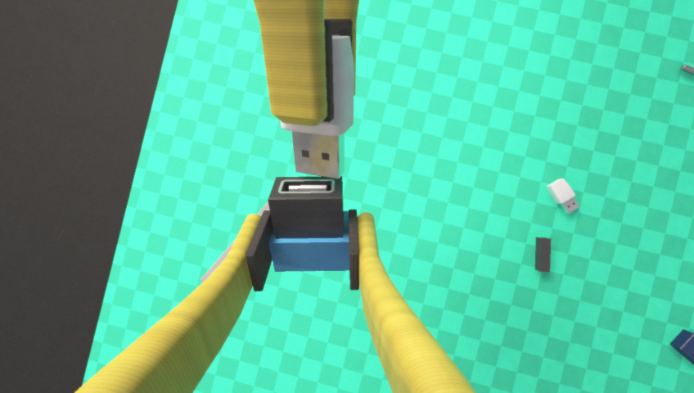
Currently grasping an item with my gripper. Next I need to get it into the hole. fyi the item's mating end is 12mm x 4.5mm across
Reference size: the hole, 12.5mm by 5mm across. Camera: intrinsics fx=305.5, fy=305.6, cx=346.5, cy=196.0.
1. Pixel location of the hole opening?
(307, 186)
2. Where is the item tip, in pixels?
(320, 172)
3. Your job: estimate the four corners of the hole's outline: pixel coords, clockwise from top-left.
(284, 181), (331, 180), (331, 191), (280, 191)
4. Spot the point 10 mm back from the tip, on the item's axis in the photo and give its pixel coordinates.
(318, 135)
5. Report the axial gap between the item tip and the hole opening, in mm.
2.1 mm
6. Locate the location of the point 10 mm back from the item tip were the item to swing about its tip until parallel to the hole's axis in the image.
(317, 135)
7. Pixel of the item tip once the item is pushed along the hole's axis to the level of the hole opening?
(320, 179)
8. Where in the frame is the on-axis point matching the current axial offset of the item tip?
(306, 178)
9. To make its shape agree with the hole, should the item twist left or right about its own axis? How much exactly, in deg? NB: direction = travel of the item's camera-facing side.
Right, 19°
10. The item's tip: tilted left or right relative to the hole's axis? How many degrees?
Left, 1°
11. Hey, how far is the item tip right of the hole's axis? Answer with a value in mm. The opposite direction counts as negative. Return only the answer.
3.6
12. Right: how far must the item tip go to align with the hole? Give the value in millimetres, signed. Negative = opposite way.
-3.6
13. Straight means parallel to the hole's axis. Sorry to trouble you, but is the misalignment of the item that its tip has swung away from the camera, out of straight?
No
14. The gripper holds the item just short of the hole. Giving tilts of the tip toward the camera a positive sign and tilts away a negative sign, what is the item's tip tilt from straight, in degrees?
+3°
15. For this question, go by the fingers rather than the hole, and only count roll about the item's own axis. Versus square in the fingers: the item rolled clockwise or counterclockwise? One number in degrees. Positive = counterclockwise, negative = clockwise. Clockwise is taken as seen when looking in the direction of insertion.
0
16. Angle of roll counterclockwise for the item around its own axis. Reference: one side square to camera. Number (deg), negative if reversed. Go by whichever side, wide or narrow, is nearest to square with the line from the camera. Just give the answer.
-24
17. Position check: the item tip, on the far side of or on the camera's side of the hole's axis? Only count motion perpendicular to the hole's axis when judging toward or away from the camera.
Far side
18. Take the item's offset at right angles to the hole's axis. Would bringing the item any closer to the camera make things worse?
No
